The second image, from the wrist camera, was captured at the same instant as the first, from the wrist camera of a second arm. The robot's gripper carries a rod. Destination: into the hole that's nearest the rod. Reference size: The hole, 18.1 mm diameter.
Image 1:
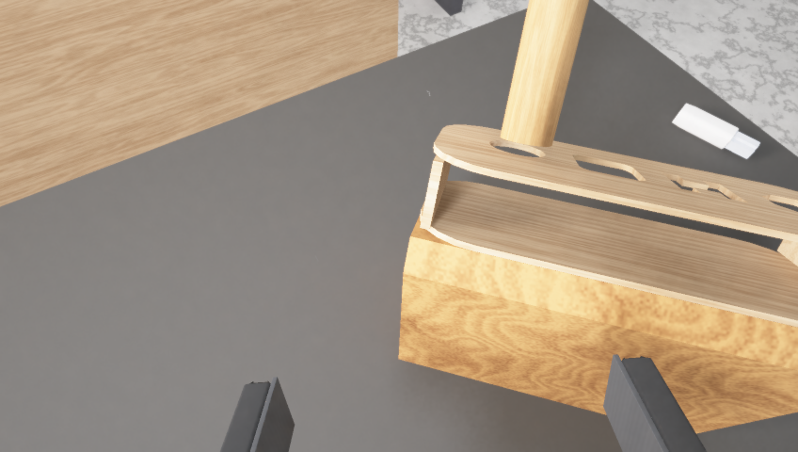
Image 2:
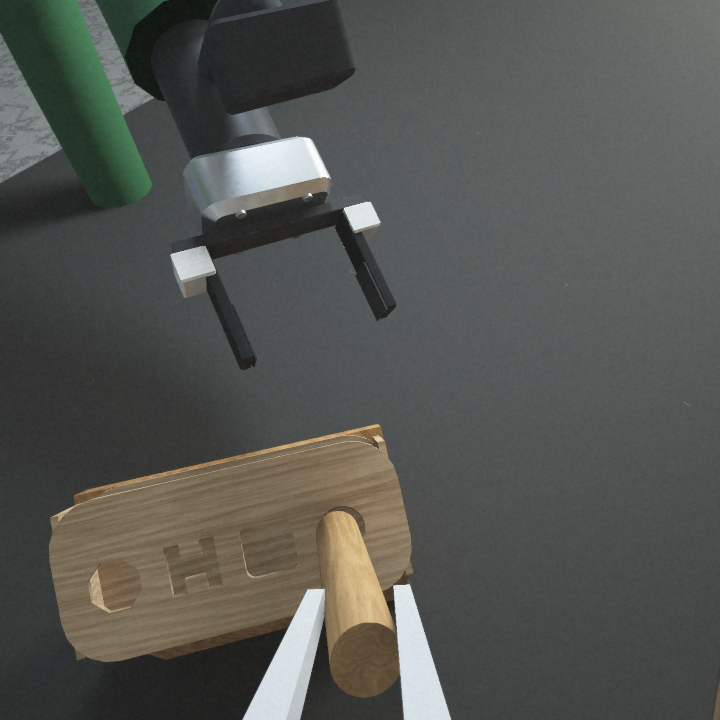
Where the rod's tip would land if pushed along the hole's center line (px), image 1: (523, 150)
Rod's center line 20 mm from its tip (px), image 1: (540, 79)
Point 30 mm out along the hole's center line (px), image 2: (346, 556)
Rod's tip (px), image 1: (525, 140)
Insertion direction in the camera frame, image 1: [-0.16, 0.90, 0.41]
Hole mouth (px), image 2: (342, 529)
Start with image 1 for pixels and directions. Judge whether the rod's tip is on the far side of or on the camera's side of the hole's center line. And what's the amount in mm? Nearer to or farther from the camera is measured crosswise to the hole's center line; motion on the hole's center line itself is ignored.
0.2 mm to the camera's side
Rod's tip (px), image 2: (337, 532)
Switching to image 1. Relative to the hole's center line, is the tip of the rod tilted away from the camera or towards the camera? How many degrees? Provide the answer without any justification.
3° towards
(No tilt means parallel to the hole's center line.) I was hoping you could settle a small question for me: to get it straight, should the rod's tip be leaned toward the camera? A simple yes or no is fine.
No
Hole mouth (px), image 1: (517, 148)
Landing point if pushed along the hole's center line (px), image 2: (337, 530)
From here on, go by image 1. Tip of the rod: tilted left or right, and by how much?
Right by 2°
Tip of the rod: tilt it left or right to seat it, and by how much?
Left by 2°
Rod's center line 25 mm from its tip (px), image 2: (343, 558)
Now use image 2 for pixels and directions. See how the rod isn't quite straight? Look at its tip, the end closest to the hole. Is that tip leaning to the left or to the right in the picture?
Left
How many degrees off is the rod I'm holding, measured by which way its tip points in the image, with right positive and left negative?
-2°
